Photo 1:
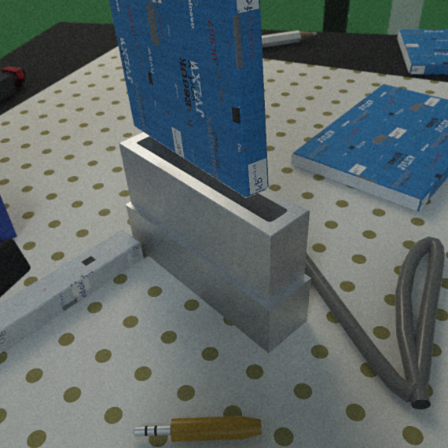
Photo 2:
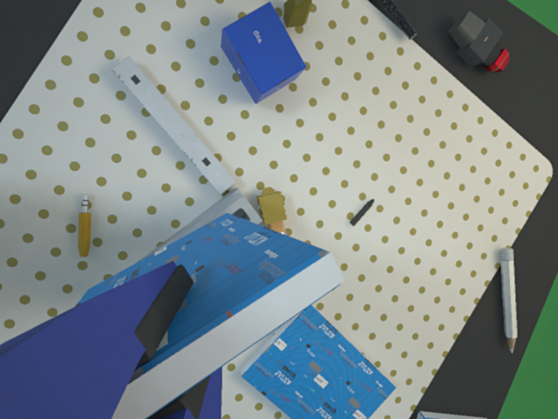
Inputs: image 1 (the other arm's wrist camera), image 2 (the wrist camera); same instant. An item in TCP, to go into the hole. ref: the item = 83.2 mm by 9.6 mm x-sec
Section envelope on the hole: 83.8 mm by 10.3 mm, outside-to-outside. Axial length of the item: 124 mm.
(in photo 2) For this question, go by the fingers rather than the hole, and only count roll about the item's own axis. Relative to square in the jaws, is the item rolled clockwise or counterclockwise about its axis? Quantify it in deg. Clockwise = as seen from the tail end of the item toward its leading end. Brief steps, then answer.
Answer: Across its leading end, its midline runs from (92, 297) to (231, 219)
Square in the fingers, that would run from (93, 298) to (230, 217)
So it's rolled about 1° clockwise
=> Clockwise, 1°
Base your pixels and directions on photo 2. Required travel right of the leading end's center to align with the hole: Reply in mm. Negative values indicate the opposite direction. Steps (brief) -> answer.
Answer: Leading end at (165, 255), hole at (192, 255)
Gap along the axis ≈ 17.2 mm
Pushed straight in, it lands at (169, 249)
Its miss has a component of 22.4 px left
Scale that way ≈ 1.71 px/mm
Offset = 22.4 / 1.71 = 13.1 mm
=> +13.1
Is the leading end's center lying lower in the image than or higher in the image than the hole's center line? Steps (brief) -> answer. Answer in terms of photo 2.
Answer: Leading end at (165, 255), hole at (192, 255)
Gap along the axis ≈ 17.2 mm
Pushed straight in, it lands at (169, 249)
Its miss has a component of 7.0 px up in the image
Scale that way ≈ 1.62 px/mm
Offset = 7.0 / 1.62 = 4.3 mm
=> Higher
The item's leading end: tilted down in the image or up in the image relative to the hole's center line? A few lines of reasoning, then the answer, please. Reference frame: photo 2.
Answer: Leading end at (165, 255)
50 mm back along its center line: (166, 279)
If it were straight, that would be at (149, 285)
The difference has a component of 4.0 px up in the image
At about 2.42 px/mm, that's 4.0 / 2.42 = 1.7 mm
Its tail end leans asin(1.7 / 50) = 2° that way, so its leading end points down in the image
=> Down
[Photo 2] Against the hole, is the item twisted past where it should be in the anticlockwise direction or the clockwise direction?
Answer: clockwise
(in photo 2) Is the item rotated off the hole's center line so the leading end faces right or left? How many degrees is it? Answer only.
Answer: Left, 7°
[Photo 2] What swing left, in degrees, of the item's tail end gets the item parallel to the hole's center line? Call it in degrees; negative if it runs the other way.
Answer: +7
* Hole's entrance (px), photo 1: (203, 172)
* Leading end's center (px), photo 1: (191, 153)
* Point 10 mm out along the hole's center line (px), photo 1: (201, 151)
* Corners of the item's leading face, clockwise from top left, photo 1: (136, 127), (151, 122), (267, 190), (247, 198)
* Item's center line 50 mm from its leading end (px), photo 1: (171, 7)
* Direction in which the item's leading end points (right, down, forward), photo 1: [0.11, 0.83, 0.54]
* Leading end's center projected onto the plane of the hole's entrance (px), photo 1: (194, 192)
